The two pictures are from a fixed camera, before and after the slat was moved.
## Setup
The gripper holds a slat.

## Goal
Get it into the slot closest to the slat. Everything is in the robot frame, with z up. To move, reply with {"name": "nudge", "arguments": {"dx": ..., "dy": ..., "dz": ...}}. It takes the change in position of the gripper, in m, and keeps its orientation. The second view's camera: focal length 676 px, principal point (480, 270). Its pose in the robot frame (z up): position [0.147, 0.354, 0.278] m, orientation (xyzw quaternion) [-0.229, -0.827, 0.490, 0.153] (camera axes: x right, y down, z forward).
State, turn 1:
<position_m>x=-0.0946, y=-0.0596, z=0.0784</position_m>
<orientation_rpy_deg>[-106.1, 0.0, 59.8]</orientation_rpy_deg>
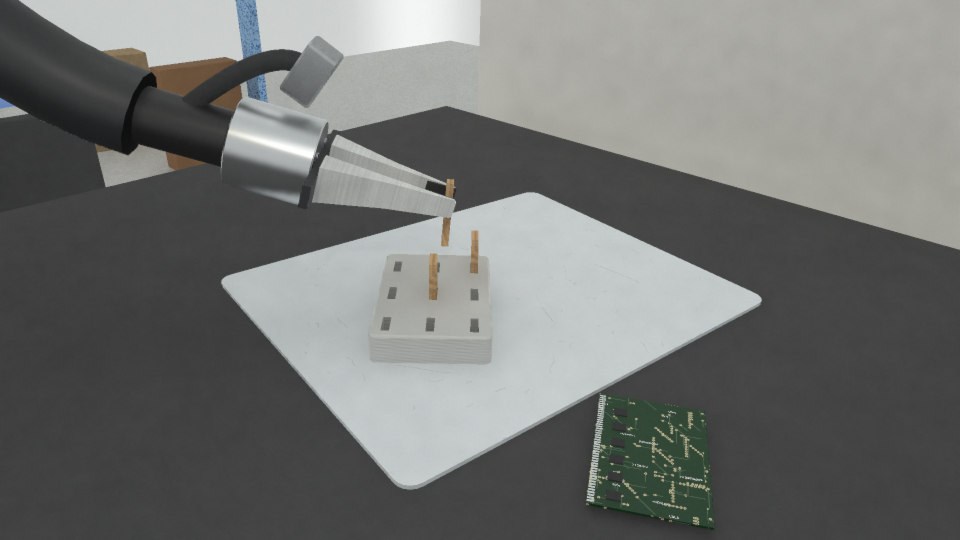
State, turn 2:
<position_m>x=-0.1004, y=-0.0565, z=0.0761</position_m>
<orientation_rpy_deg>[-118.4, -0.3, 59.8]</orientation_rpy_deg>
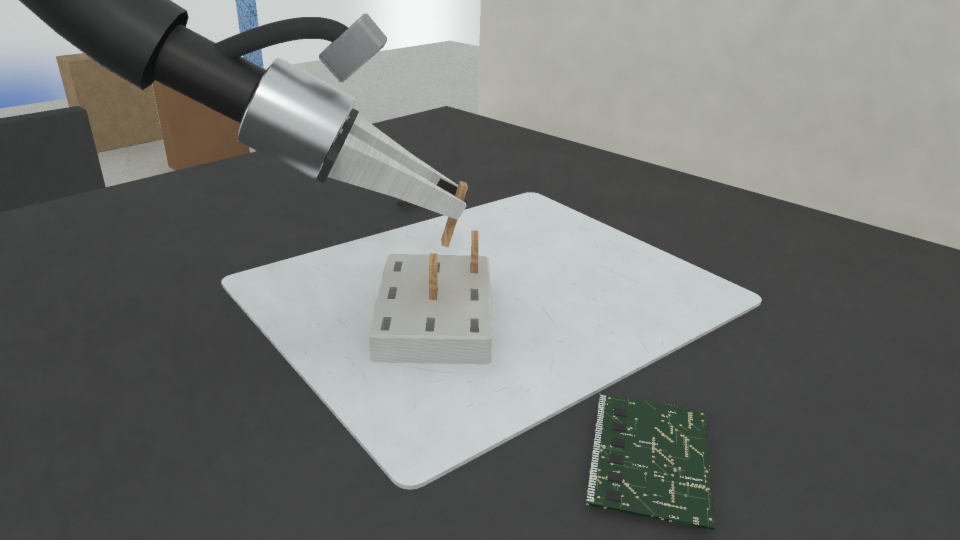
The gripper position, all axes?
x=-0.1004, y=-0.0565, z=0.0761
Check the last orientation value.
[-118.4, -0.3, 59.8]
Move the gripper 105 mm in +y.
{"name": "nudge", "arguments": {"dx": 0.0000, "dy": 0.1050, "dz": 0.0000}}
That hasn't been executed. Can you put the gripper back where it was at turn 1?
{"name": "nudge", "arguments": {"dx": 0.0058, "dy": -0.0031, "dz": 0.0023}}
